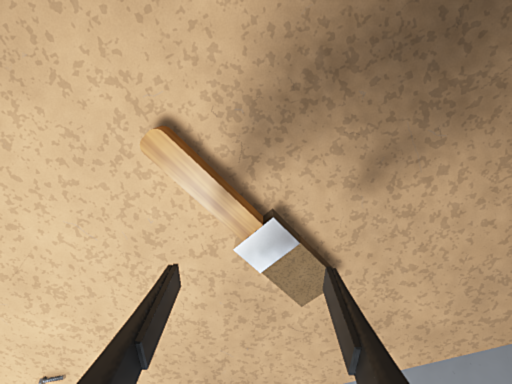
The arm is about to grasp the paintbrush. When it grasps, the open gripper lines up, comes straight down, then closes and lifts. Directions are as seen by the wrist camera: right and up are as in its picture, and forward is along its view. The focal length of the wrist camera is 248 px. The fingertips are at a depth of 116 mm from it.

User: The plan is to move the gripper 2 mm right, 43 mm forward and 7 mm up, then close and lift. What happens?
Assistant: The fingers miss it, and close on air.
